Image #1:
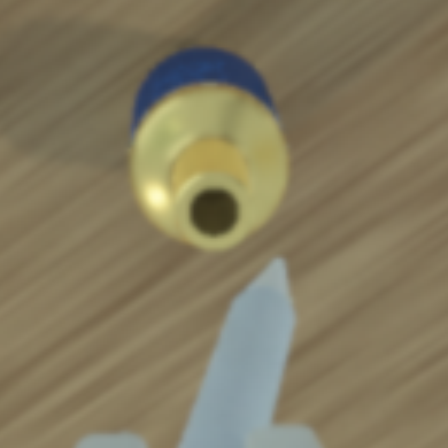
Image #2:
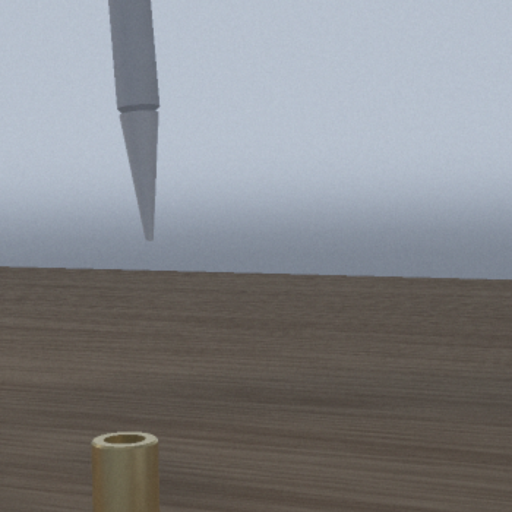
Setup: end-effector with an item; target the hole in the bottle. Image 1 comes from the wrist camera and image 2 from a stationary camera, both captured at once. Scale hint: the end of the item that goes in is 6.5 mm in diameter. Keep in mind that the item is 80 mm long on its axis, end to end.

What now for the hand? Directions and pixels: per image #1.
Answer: Tilt the item's rear end 8° right, pivoting on its tip. Shift the item 6.6 mm left and 2.2 mm down in the image. Then guide it straight in.
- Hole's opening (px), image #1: x=214, y=212
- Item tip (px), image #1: x=278, y=263
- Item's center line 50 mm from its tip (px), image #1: x=233, y=412
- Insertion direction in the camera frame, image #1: [-0.01, -0.38, 0.93]
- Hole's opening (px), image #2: x=124, y=439
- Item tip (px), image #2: x=149, y=240
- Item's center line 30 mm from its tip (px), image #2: x=134, y=57
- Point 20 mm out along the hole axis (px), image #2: x=121, y=318
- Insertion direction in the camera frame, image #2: [0.02, 1.00, 0.02]
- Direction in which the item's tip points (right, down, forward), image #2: [0.09, 0.99, -0.11]
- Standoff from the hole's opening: 33.1 mm
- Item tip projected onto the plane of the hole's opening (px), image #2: x=154, y=445
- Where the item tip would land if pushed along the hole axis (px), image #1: x=262, y=196
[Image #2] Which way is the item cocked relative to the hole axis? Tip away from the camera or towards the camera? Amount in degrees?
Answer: Towards, 8°
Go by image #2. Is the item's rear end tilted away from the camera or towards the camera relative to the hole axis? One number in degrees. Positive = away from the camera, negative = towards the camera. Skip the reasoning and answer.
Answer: 8
